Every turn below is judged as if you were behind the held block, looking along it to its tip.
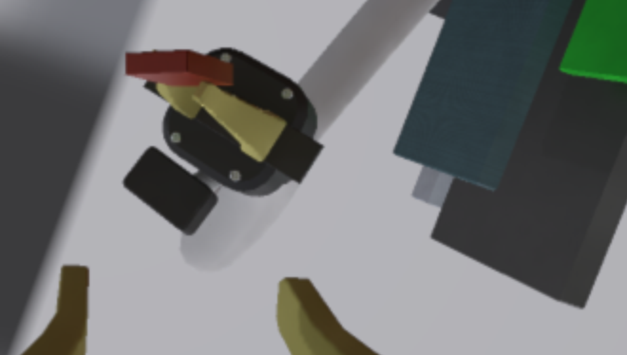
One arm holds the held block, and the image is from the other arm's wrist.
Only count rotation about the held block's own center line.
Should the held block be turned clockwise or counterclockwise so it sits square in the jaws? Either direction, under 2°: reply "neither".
counterclockwise

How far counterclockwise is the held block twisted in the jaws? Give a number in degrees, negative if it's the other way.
-31
